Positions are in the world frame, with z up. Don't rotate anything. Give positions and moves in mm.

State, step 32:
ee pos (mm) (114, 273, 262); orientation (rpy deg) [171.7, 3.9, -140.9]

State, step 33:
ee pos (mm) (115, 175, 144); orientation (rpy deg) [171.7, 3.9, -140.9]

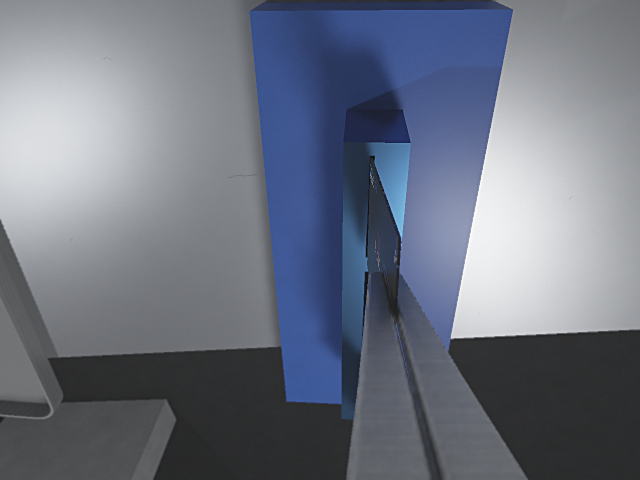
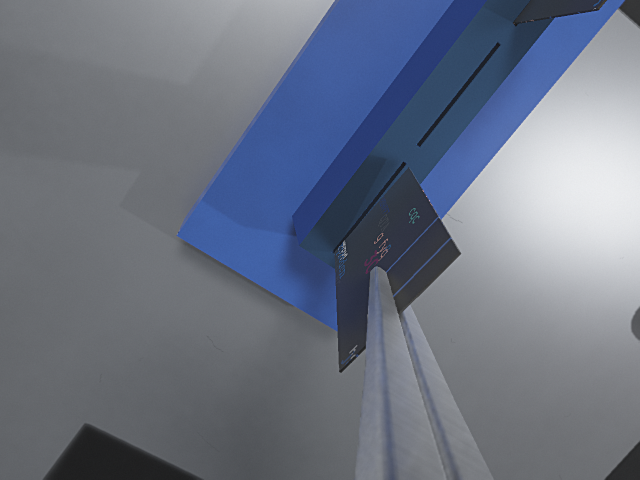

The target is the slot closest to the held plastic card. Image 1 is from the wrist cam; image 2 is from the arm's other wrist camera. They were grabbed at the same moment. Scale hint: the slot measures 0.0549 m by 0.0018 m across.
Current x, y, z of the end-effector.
(115, 175, 144)

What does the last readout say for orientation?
[171.7, 3.9, -140.9]

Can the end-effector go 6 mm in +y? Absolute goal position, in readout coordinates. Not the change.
(115, 181, 144)
